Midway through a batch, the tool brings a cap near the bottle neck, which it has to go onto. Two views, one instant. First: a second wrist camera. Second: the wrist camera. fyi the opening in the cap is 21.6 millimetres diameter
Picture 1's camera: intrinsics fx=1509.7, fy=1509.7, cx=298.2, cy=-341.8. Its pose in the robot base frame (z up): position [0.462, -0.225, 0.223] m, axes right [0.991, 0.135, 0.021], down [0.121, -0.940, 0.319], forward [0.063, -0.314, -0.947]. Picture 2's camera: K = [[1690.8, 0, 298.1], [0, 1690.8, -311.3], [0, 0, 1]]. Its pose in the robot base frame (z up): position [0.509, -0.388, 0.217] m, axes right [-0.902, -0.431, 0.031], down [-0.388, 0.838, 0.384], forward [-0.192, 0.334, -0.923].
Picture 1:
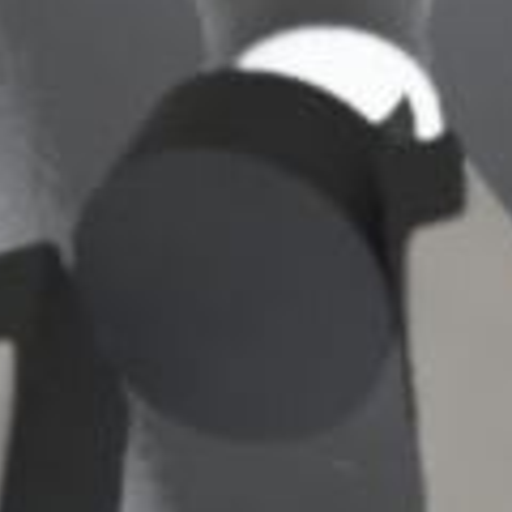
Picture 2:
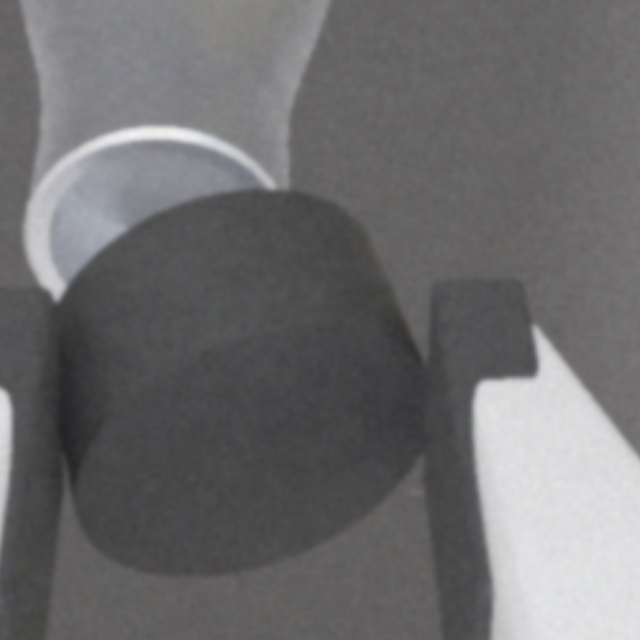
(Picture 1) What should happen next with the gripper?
Swing the cap's back end 17 degrees right and 4 degrees away from the camera, pivoting on its leading end. Shift the cap 4.4 mm right and 1.1 mm toward the camera. Then push it straight on.
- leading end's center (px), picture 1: (272, 203)
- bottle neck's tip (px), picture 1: (323, 132)
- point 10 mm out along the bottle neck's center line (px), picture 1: (327, 209)
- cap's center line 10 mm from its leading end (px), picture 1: (235, 280)
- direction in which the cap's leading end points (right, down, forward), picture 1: [0.27, -0.25, 0.93]
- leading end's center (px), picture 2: (215, 311)
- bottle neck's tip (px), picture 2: (157, 241)
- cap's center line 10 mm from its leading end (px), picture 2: (251, 428)
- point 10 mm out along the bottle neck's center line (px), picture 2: (151, 337)
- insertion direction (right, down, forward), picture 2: [-0.03, -0.38, 0.92]
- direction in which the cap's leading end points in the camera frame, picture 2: [-0.28, -0.50, 0.82]
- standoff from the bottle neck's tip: 7.5 mm
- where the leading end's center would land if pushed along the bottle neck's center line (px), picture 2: (216, 241)
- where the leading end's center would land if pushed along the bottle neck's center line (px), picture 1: (272, 145)
